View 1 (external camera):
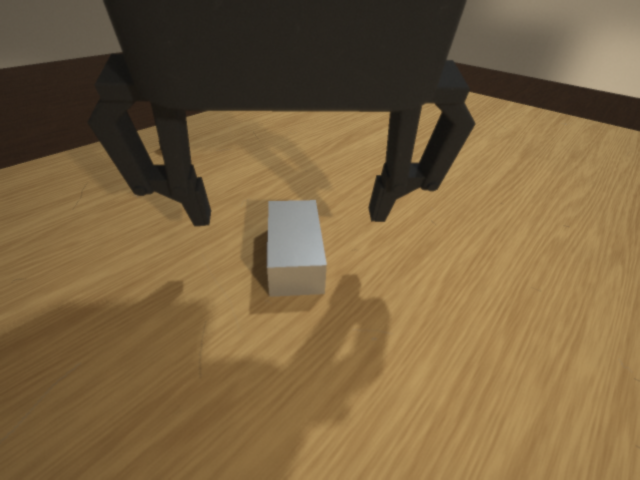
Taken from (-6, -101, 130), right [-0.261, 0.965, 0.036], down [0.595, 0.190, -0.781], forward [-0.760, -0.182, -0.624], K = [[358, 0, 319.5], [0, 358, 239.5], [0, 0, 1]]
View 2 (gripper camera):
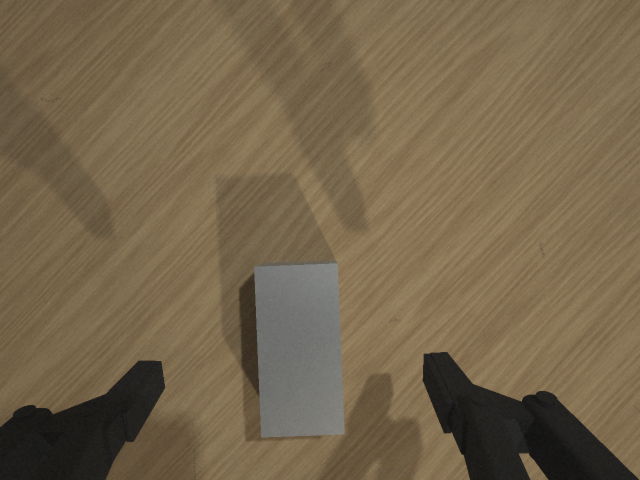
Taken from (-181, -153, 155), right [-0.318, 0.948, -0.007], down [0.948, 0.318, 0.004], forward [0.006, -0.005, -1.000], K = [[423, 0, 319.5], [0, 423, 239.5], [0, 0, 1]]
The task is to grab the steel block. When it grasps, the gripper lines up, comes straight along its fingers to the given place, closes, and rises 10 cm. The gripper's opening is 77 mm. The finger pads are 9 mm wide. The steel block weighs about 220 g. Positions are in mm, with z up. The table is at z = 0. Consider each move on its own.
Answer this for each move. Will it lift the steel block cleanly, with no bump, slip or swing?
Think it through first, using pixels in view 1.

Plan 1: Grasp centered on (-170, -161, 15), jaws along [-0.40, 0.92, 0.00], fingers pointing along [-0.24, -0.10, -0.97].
Open fingertips: (219, 209) and (353, 203)
Their height above the table: 15 mm
Way in: clear.
The fingers overlap it by 6 mm from their tips.
Width at the pads: 26 mm
Once gripped, the pads press on it head-on.
Weight: about 220 g
Center of mass: (294, 244)
The pads can hold that.
Answer: Yes.

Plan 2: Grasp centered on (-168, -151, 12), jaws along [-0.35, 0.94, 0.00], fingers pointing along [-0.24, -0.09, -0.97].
Open fingertips: (234, 216) and (368, 213)
Their height above the table: 12 mm
Way in: clear.
The fingers overlap it by 8 mm from their tips.
Width at the pads: 27 mm
Once gripped, the pads press on it head-on.
Weight: about 220 g
Center of mass: (294, 244)
The pads can hold that.
Answer: Yes.

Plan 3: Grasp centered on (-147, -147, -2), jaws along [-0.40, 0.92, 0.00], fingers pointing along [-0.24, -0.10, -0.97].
Open fingertips: (227, 262) and (365, 252)
Their height above the table: -2 mm
Way in: a finger hits the table at (221, 266).
Answer: No.

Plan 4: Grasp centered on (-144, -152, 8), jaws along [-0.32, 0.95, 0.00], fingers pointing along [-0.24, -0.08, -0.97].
Open fingertips: (214, 246) and (359, 244)
Their height above the table: 8 mm
Way in: clear.
The fingers overlap it by 12 mm from their tips.
Width at the pads: 26 mm
Once gripped, the pads press on it head-on.
Weight: about 220 g
Center of mass: (294, 244)
The pads can hold that.
Answer: Yes.

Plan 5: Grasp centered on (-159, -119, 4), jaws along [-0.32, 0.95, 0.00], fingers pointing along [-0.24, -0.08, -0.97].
Open fingertips: (282, 247) and (420, 245)
Their height above the table: 4 mm
Way in: a finger hits the steel block at (267, 235).
Answer: No.

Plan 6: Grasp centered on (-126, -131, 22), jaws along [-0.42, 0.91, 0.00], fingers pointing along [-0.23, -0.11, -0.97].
Open fingertips: (230, 262) and (397, 248)
Their height above the table: 22 mm
Way in: clear.
Between the pads: nothing. They close 2 mm short of it.
Answer: No.

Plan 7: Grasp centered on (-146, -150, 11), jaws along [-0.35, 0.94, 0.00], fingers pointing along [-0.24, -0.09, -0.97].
Open fingertips: (217, 241) and (363, 237)
Their height above the table: 11 mm
Way in: clear.
The fingers overlap it by 10 mm from their tips.
Width at the pads: 26 mm
Once gripped, the pads press on it head-on.
Weight: about 220 g
Center of mass: (294, 244)
The pads can hold that.
Answer: Yes.

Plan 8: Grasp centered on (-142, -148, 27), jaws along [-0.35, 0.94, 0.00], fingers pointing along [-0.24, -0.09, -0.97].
Open fingertips: (214, 220) and (370, 217)
Their height above the table: 27 mm
Way in: clear.
Between the pads: nothing. They close 7 mm short of it.
Answer: No.
